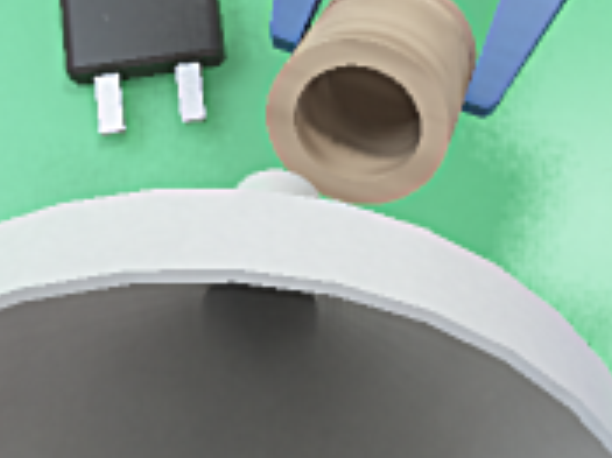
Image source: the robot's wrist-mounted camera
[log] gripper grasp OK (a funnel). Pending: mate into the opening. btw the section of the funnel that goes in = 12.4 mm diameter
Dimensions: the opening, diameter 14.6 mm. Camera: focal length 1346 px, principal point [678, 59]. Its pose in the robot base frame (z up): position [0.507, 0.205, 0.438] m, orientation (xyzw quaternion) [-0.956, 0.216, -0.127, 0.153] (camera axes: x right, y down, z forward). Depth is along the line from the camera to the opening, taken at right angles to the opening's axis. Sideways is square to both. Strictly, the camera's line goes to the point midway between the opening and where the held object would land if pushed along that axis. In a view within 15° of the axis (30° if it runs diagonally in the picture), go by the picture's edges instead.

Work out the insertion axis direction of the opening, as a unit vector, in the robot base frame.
[0.43, 0.54, -0.72]
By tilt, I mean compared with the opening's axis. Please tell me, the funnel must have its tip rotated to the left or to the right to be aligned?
To the right.
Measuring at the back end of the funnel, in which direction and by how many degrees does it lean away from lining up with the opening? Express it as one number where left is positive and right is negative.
-9°
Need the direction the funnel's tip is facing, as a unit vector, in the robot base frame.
[0.23, 0.60, -0.76]
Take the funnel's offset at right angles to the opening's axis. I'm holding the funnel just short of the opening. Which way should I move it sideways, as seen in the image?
Right.
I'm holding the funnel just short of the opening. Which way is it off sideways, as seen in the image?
Left.
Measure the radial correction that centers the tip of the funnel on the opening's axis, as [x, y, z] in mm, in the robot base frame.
[7.1, 0.5, 4.6]
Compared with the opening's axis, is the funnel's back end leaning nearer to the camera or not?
yes
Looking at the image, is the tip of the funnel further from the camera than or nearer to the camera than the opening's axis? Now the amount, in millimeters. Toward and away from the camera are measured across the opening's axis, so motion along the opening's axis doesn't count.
7.8 mm further
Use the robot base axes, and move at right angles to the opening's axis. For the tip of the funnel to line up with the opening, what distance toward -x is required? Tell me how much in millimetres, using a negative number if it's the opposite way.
-7.1
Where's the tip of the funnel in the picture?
[275, 211]
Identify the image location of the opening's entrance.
[357, 124]
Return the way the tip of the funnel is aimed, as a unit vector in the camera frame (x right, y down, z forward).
[-0.21, -0.34, 0.92]
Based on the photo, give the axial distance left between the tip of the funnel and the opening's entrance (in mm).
11.7
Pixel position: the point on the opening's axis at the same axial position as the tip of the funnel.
[333, 170]
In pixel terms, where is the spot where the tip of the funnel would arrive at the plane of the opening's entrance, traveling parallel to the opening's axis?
[303, 163]
